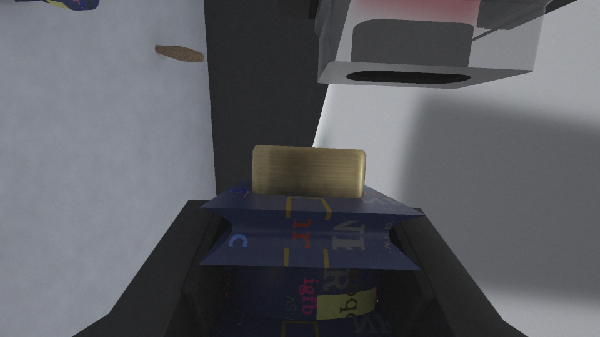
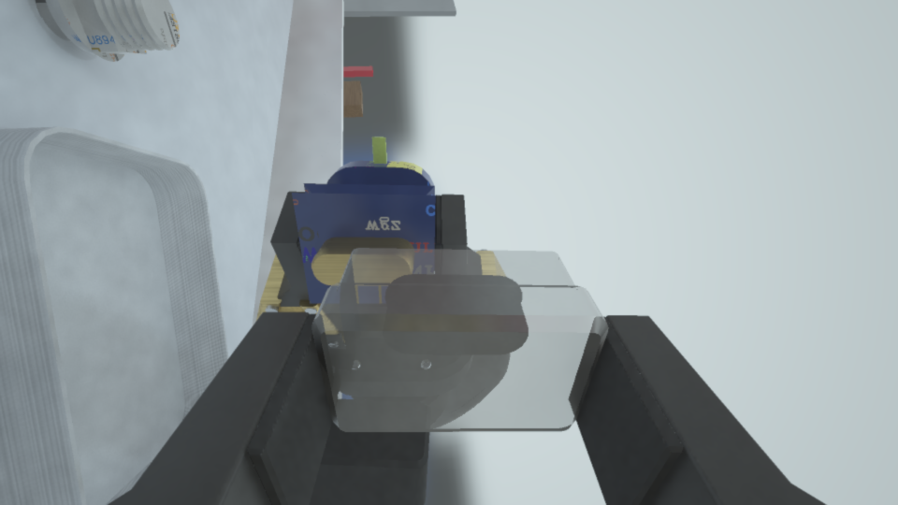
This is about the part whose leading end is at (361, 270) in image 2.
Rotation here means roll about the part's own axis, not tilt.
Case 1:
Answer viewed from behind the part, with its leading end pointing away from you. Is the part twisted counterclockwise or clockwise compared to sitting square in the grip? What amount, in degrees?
0°

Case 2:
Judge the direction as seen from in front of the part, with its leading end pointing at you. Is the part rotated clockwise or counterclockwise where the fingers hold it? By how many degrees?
0°
